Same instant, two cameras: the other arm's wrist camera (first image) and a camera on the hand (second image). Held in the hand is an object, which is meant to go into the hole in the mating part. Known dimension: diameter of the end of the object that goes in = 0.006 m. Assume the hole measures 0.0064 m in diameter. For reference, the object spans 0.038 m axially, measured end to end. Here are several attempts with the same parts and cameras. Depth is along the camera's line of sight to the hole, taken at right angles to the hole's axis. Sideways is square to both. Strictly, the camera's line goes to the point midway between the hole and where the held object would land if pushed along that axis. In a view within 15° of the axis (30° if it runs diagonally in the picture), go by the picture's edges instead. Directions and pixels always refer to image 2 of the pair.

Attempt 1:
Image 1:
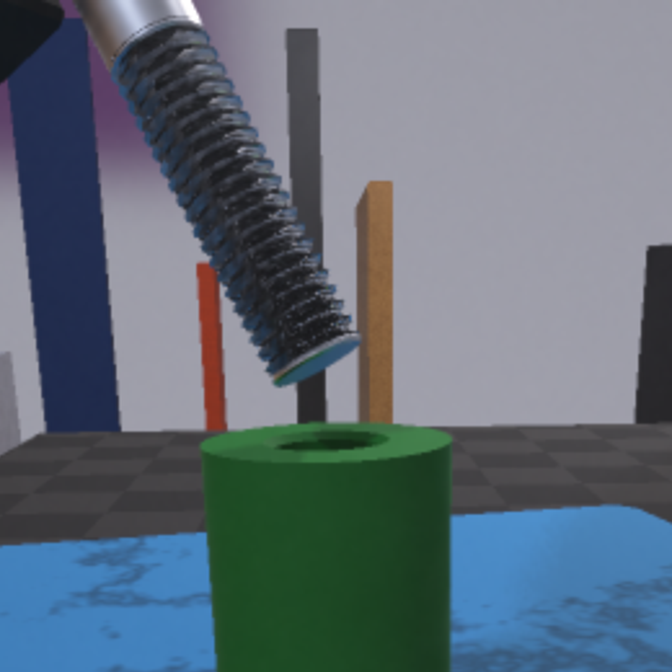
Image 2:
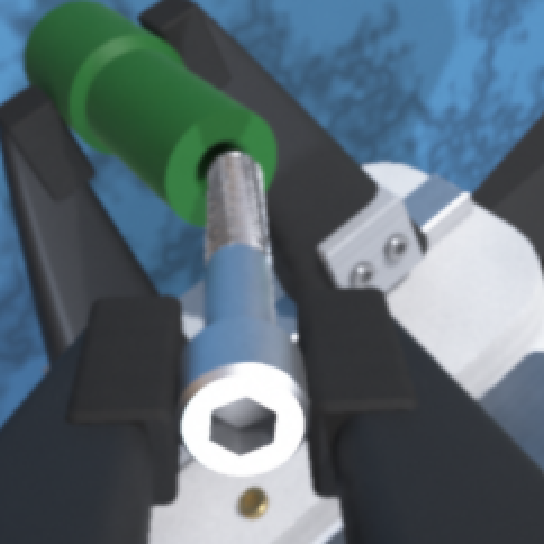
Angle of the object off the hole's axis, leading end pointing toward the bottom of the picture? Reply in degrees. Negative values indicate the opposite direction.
-20
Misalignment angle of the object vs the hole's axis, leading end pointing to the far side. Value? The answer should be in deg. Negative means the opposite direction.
22

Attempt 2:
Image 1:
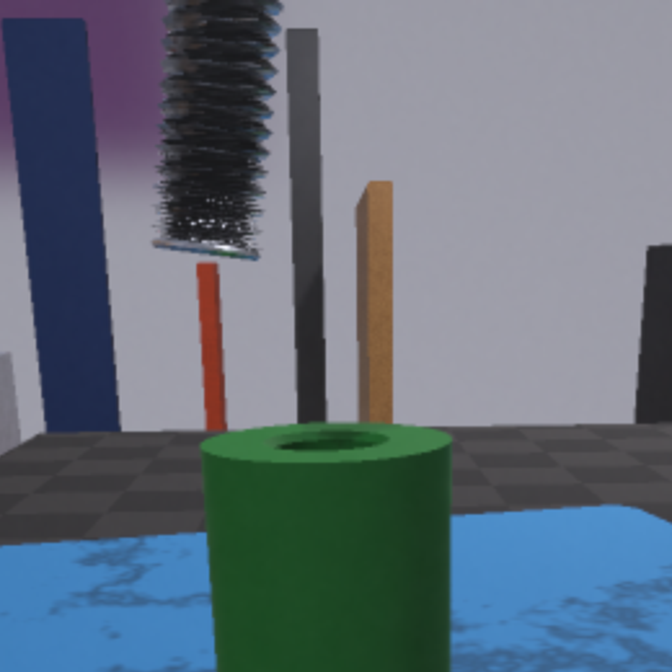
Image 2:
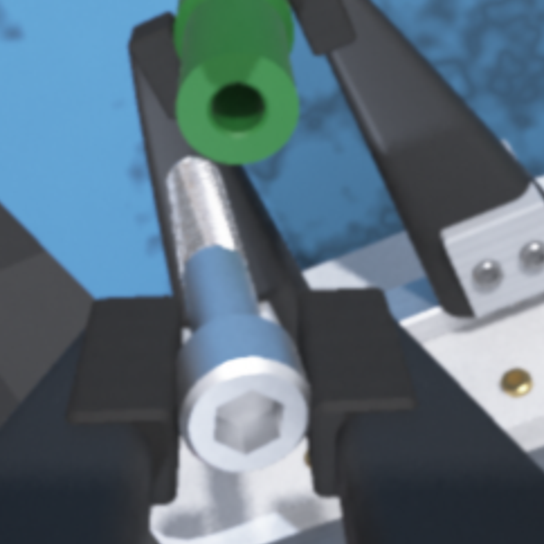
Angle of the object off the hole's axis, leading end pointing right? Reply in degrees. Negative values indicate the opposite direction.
-7
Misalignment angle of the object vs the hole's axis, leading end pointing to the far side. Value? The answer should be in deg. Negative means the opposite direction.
4

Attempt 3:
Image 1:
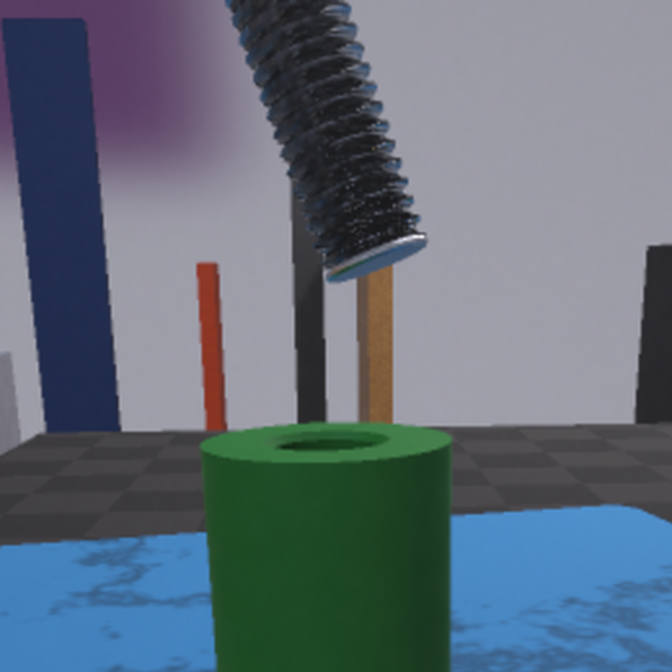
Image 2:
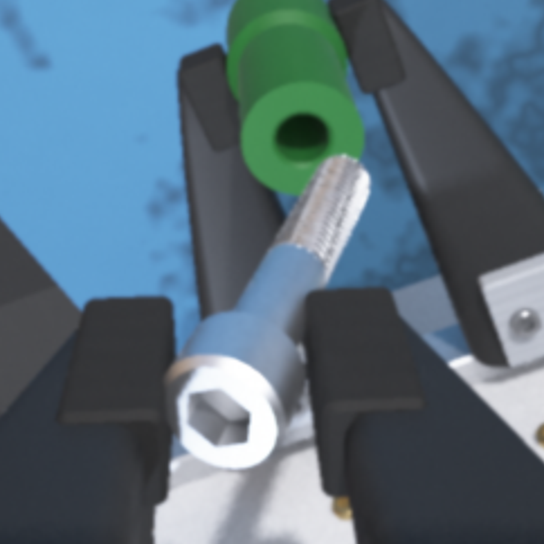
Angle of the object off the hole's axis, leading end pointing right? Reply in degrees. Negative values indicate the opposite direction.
19

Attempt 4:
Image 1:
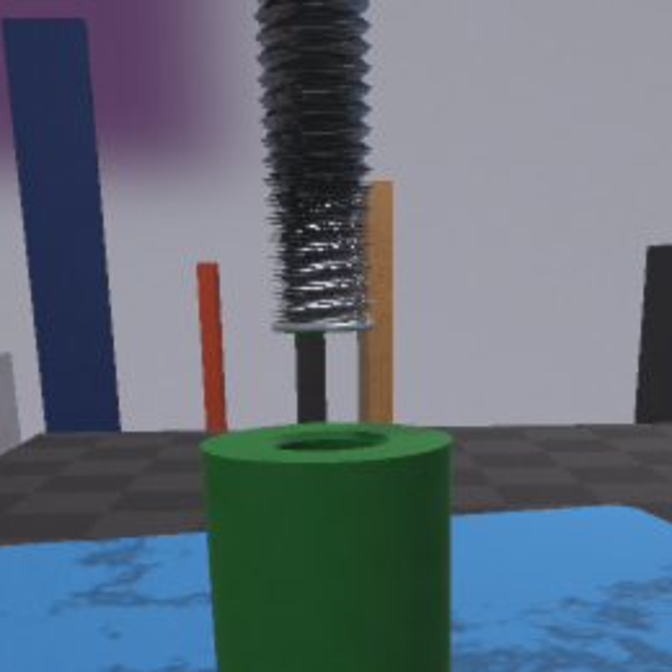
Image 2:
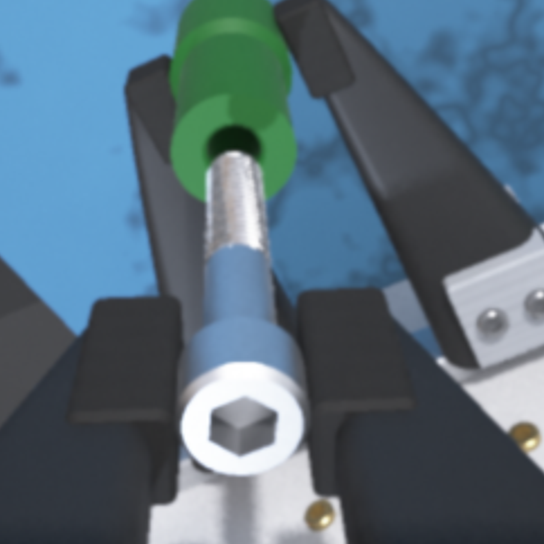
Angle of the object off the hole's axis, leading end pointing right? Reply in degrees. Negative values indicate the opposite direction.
0
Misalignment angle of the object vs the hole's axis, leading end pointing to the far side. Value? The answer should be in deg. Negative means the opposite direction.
0

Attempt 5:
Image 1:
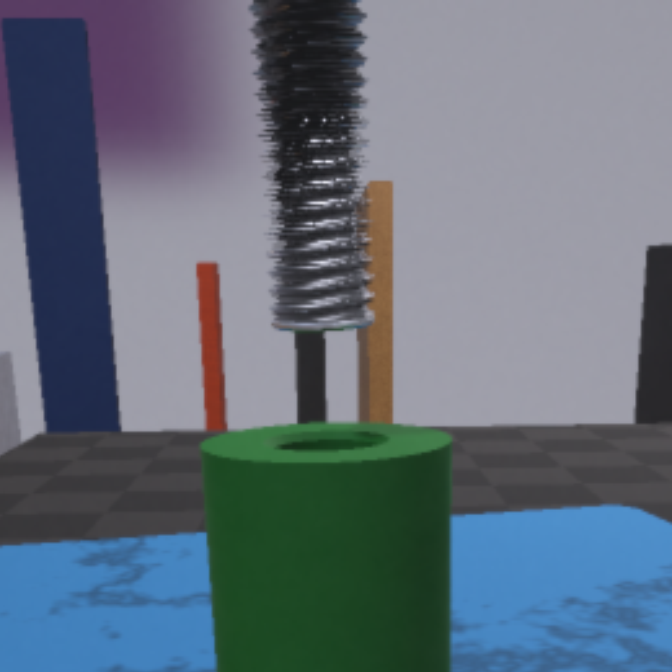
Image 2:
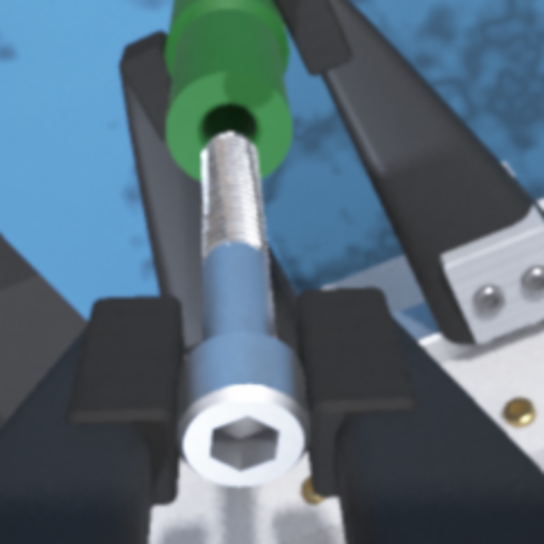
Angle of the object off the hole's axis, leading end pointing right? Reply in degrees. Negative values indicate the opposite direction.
-1
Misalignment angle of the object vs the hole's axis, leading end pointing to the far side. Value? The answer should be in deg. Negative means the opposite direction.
-4
